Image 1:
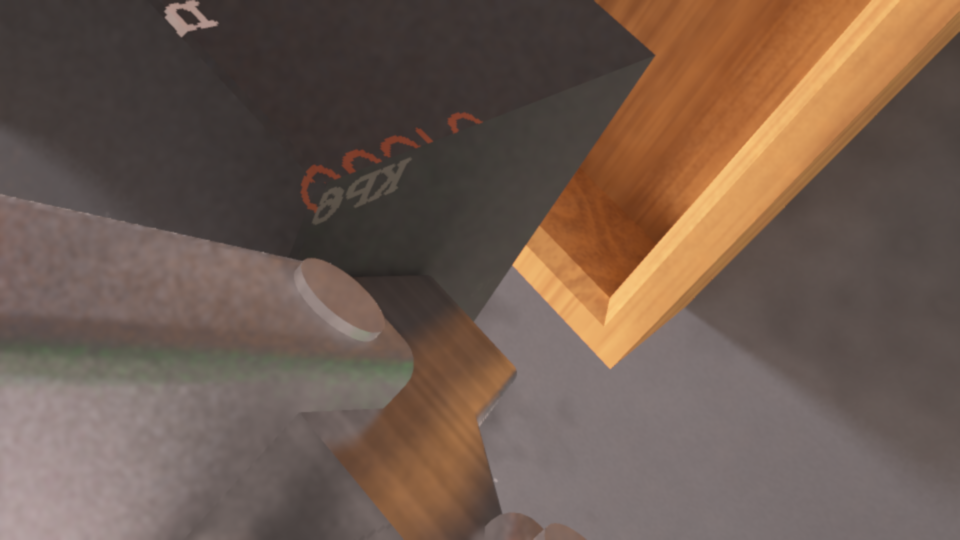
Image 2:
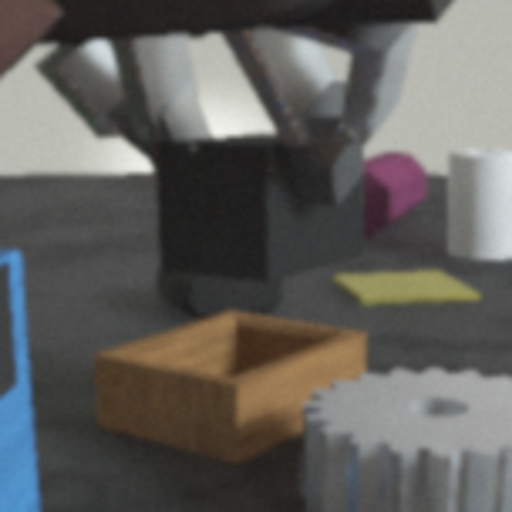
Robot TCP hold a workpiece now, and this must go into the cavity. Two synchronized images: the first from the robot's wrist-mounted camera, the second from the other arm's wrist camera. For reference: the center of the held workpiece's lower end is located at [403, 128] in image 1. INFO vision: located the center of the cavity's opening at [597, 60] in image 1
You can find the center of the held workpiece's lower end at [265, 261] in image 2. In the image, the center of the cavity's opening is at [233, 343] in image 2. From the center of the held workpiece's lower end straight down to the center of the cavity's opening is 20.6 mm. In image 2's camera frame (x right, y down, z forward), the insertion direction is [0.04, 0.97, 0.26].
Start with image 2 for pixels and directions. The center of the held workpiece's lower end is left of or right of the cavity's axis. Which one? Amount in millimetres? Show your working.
Leading end at [265, 261], cavity at [233, 343]
Gap along the axis ≈ 20.6 mm
Pushed straight in, it lands at [266, 339]
Its miss has a component of 32.4 px right
Scale that way ≈ 3.85 px/mm
Offset = 32.4 / 3.85 = 8.4 mm
Final answer: Right, 8.4 mm
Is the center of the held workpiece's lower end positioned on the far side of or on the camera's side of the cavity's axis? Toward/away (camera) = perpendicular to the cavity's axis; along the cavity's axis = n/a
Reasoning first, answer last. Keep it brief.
Image 2: leading end at [265, 261], cavity at [233, 343]
Image 1: leading end at [403, 128], cavity at [597, 60]
Let g be the gap along the axis, d the offset away from image 2's camera, and s the offset to the right in image 2
s ≈ 8.4 mm
In image 2 it looks 20.6 mm out along the axis: 0.97 g + 0.26 d = 20.6
In image 1 it looks 0.0 mm across the axis (down is positive): 0.94 d - 0.33 s = 0.0
Solving: g = 20.4 mm, d = 2.9 mm
Final answer: Far side
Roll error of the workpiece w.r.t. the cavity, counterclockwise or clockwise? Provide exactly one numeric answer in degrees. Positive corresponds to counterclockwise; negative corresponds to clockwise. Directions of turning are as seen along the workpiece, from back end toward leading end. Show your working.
Across its leading end, its midline runs from [214, 256] to [319, 267]
Matched to the cavity, that would run from [215, 256] to [319, 267]
So it's rolled about 1° counterclockwise
Final answer: 1
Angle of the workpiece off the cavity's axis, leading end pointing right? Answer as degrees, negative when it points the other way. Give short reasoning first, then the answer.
Leading end at [265, 261]
30 mm back along its center line: [262, 144]
If it were straight, that would be at [263, 144]
The difference has a component of 0.9 px left
At about 3.97 px/mm, that's 0.9 / 3.97 = 0.2 mm
Its back end leans asin(0.2 / 30) = 0° that way
Final answer: 0
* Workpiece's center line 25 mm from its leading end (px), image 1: [170, 212]
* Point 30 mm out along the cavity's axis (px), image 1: [393, 131]
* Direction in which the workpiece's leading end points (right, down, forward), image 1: [0.63, -0.36, 0.69]
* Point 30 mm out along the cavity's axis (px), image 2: [231, 227]
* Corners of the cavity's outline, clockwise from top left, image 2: [126, 352], [235, 317], [335, 334], [232, 374]
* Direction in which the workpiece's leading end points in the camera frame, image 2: [0.04, 0.97, 0.25]
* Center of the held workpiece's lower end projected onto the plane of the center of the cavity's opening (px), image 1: [533, 83]
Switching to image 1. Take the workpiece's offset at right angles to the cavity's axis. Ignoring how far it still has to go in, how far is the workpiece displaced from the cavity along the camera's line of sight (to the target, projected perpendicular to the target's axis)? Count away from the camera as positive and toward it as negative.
+8.9 mm
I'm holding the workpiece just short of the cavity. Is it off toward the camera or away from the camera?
It's off away from the camera.
